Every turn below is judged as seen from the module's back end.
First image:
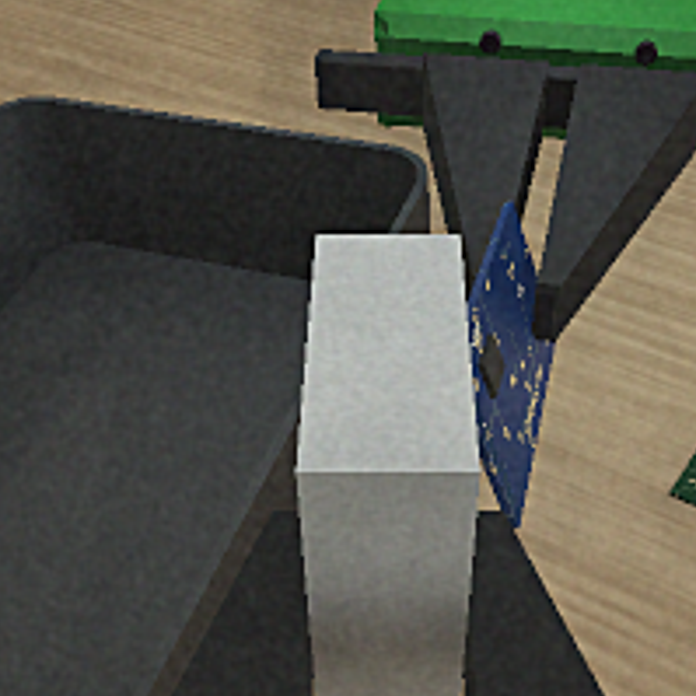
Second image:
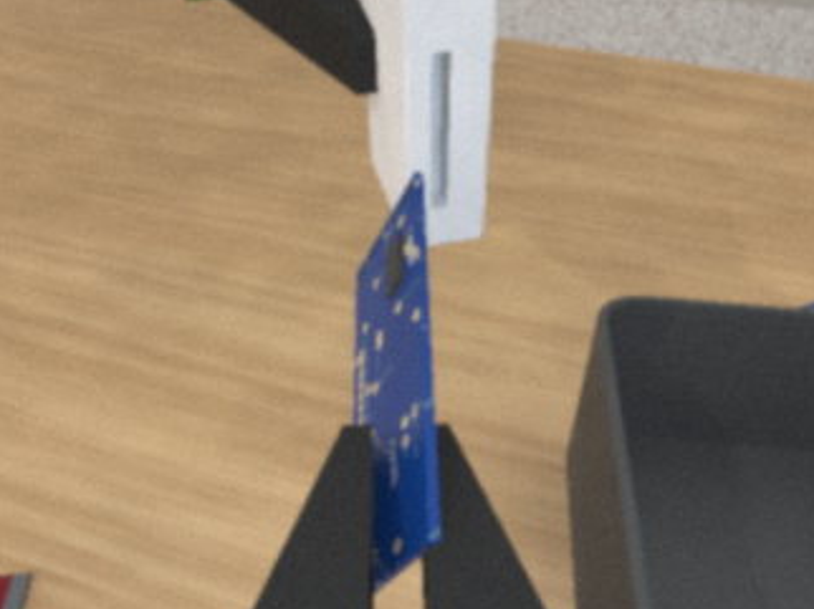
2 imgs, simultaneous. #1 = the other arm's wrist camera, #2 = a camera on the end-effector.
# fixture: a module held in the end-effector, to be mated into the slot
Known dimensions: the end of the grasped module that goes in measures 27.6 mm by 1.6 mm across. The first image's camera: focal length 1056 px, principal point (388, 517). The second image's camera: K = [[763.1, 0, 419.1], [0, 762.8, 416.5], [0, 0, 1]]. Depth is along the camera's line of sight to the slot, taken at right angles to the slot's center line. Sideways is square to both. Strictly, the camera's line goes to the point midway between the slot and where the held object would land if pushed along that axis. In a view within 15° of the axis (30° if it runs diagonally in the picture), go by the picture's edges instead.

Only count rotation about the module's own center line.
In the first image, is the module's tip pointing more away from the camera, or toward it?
toward
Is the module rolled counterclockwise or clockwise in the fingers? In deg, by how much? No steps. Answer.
clockwise, 24 deg
